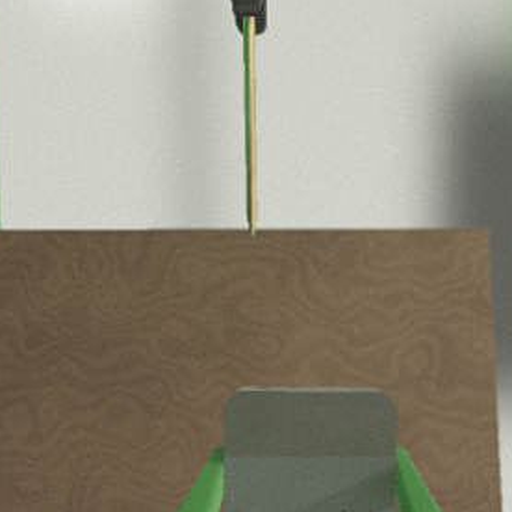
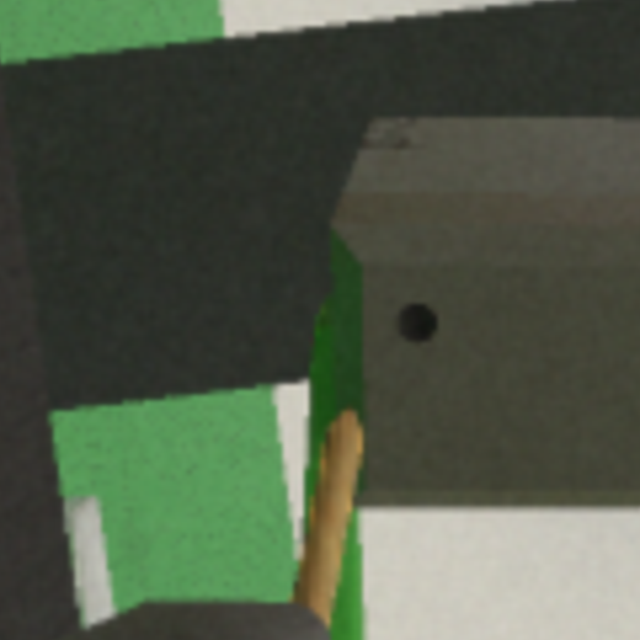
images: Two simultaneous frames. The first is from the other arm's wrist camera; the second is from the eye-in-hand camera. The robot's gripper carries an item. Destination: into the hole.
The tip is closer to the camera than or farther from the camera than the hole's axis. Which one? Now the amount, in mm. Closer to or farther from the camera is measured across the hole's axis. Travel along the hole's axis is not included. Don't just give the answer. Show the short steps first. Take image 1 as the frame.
Image 1: tip at (252, 236), hole at (261, 387)
Image 2: tip at (350, 410), hole at (417, 323)
Let g be the gap along the axis, d the offset away from image 1's camera, and s the offset to the right in image 1
s ≈ -1.5 mm
In image 1 it looks 24.9 mm out along the axis: 1.0 g + 0.05 d = 24.9
In image 2 it looks 5.0 mm out along the axis: 0.3 g - 0.92 d - 0.27 s = 5.0
Solving: g = 24.7 mm, d = 3.1 mm
Answer: 3.1 mm farther

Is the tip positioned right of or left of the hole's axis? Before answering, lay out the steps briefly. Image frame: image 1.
Tip at (252, 236), hole at (261, 387)
Gap along the axis ≈ 24.8 mm
Pushed straight in, it lands at (252, 386)
Its miss has a component of 9.0 px left
Scale that way ≈ 6.03 px/mm
Offset = 9.0 / 6.03 = 1.5 mm
Answer: Left

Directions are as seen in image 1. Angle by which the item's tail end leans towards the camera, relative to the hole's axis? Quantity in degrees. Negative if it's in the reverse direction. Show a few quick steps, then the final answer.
If it were straight, the item would be seen about 96° from end-on
It's seen about 87° from end-on
Its tail end leans 96 - 87 = 9° closer to the camera, so its tip points farther from the camera
Answer: 9
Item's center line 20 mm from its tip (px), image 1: (250, 106)
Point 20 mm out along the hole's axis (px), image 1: (261, 264)
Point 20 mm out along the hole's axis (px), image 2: (391, 434)
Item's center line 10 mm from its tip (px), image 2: (330, 509)
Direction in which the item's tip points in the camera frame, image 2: [-0.06, -0.40, 0.91]
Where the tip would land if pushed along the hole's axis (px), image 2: (388, 276)
